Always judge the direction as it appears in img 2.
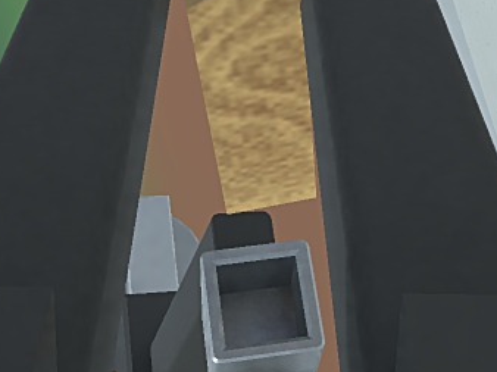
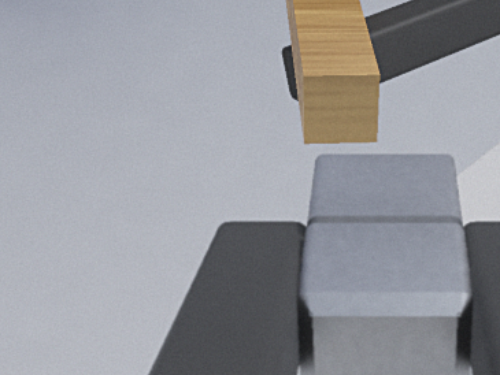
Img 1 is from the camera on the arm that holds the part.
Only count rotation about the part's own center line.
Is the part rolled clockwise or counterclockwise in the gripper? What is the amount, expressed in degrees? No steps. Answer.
clockwise, 10°

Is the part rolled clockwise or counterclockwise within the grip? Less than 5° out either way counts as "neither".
clockwise
